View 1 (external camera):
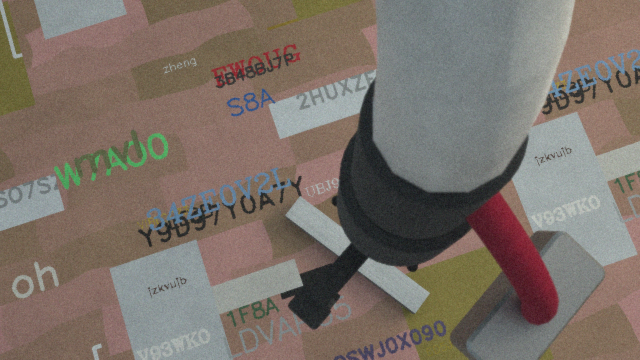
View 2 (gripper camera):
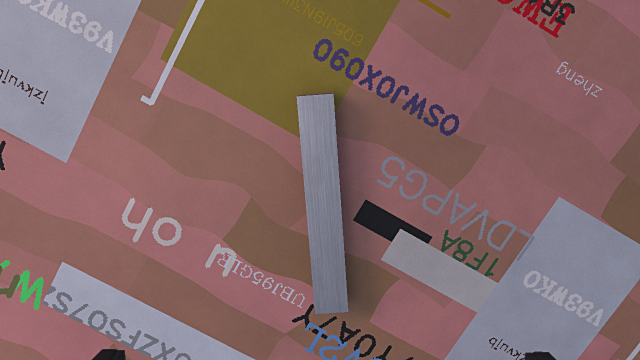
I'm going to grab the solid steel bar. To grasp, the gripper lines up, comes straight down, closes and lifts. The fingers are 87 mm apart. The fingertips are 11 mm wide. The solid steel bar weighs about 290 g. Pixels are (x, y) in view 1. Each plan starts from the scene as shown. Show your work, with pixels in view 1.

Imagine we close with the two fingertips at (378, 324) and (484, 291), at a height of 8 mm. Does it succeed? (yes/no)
Way in: clear.
The fingers overlap it by 7 mm from their tips.
They only catch its edge, so the first finger pushes it aside.
Answer: no

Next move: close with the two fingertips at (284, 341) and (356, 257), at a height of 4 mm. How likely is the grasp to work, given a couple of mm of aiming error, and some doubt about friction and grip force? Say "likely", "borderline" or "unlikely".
Way in: a finger hits the solid steel bar at (353, 250).
Answer: unlikely

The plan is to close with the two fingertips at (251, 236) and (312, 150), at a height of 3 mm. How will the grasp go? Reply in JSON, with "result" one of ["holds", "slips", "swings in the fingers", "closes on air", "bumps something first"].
Way in: clear.
Between the pads: nothing. They close 9 mm to the side of it.
Answer: {"result": "closes on air"}
